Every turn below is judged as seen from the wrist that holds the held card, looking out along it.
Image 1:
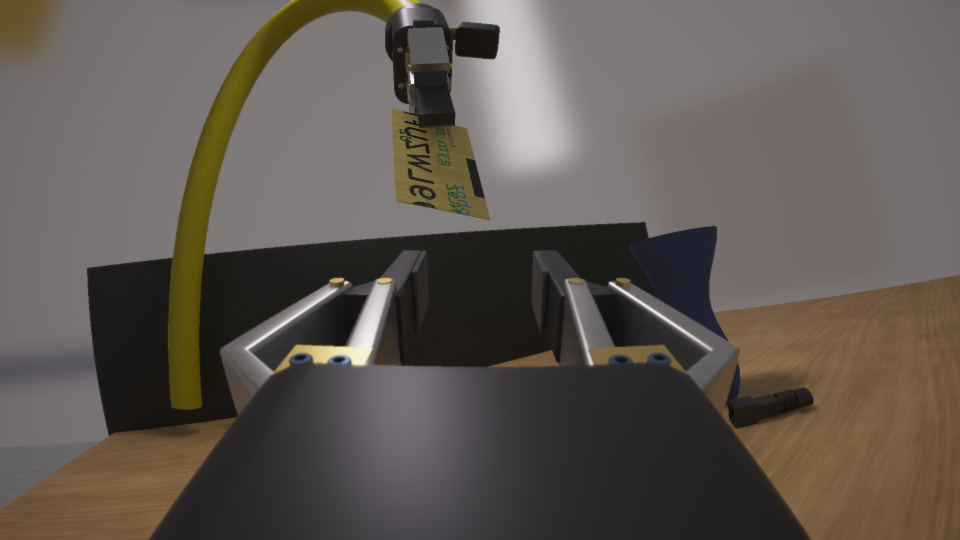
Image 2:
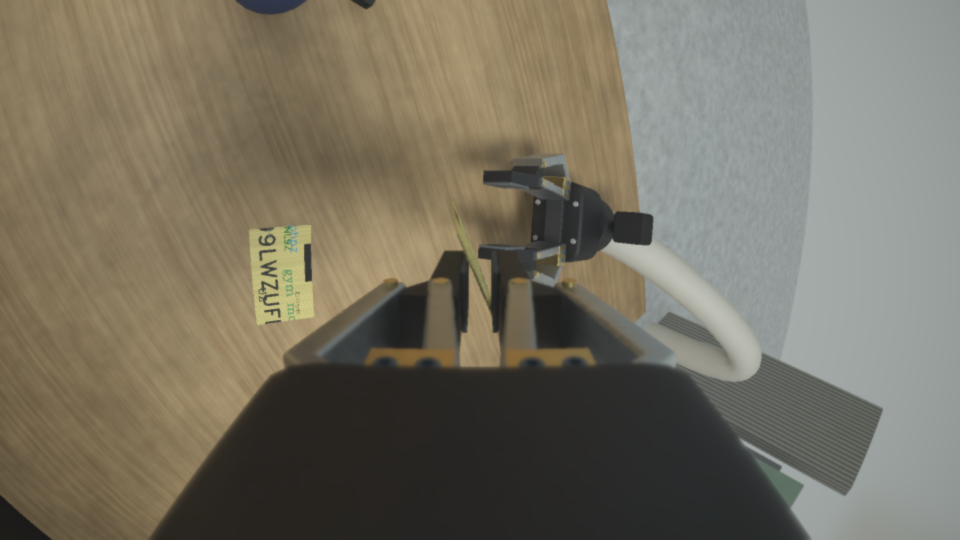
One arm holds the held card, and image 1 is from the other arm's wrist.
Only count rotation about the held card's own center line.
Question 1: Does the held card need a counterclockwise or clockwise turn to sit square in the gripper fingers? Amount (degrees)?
clockwise, 22°
